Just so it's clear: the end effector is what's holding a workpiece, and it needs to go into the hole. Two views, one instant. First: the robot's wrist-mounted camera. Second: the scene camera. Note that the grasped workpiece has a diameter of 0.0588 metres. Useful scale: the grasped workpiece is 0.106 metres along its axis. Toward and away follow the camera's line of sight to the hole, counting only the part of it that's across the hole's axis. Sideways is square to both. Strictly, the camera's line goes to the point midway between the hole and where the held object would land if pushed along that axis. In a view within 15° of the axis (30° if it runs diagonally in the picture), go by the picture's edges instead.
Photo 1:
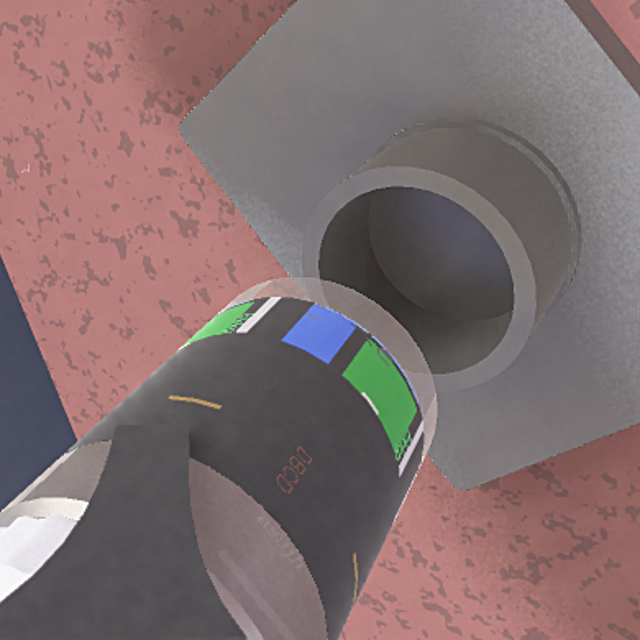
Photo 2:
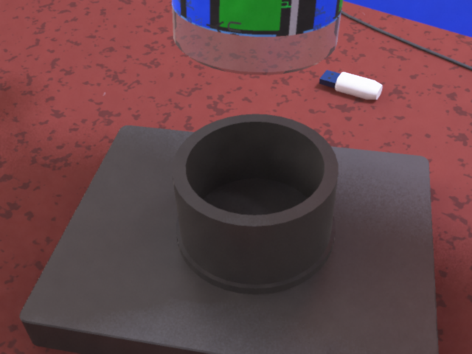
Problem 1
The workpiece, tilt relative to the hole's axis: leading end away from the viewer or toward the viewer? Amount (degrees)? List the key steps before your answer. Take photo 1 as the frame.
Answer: Leading end at (318, 386)
50 mm back along its center line: (229, 505)
If it were straight, that would be at (204, 509)
The difference has a component of 18.5 px toward the viewer
At about 3.14 px/mm, that's 18.5 / 3.14 = 5.9 mm
Its tail end leans asin(5.9 / 50) = 7° that way, so its leading end points away from the viewer
So: 7° away

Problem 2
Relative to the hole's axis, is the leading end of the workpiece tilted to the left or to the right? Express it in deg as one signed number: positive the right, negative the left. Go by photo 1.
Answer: -3
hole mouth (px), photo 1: (410, 283)
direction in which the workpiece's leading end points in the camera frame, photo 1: [0.44, -0.37, 0.82]
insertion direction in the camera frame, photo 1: [0.54, -0.41, 0.74]
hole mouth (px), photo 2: (254, 164)
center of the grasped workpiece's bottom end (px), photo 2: (254, 40)
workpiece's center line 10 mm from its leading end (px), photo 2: (256, 13)
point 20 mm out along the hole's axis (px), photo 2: (254, 128)
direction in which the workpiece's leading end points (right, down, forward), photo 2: [-0.03, 0.80, 0.60]
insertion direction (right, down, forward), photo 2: [0.03, 0.72, 0.69]
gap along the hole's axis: 60.2 mm
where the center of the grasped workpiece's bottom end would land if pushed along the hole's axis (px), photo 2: (255, 163)
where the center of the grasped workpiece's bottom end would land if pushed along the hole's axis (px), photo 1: (412, 284)

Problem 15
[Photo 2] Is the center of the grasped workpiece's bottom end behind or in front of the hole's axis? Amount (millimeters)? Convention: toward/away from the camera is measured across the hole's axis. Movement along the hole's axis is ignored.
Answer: 0.3 mm behind
